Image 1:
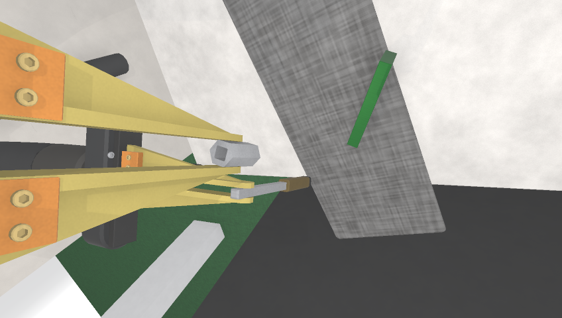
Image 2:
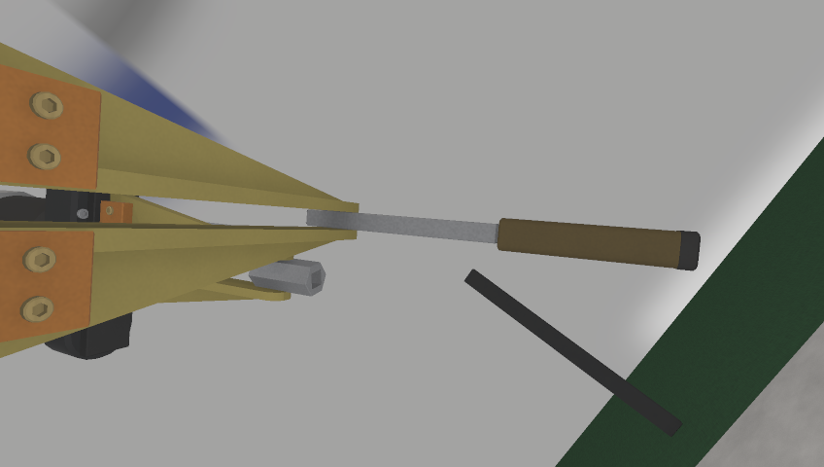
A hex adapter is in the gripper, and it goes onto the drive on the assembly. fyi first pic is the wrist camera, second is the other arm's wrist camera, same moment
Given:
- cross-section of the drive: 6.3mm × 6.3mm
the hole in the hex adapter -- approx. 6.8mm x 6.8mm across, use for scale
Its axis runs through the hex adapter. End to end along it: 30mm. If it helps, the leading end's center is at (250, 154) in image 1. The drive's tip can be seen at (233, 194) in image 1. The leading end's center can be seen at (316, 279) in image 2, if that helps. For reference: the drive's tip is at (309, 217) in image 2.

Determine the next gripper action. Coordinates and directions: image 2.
Turn the hex adapter 12.3° counterclockwise, as seen from its back end. Shift the hex adapter 0.0243 m up in the image and 0.0145 m toward the camera. Then slide it straight on.
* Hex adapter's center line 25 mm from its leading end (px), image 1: (226, 153)
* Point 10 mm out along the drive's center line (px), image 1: (224, 195)
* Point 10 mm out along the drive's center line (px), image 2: (288, 215)
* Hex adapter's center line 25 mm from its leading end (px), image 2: (268, 271)
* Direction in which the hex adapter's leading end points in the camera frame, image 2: [0.92, 0.09, -0.38]
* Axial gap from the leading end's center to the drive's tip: 0.0027 m
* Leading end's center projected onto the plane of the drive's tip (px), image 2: (321, 280)
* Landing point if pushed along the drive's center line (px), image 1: (252, 154)
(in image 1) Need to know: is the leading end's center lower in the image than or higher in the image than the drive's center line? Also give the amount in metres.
Higher, 0.0236 m
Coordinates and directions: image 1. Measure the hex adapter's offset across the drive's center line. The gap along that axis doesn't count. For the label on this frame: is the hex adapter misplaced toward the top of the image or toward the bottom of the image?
Top
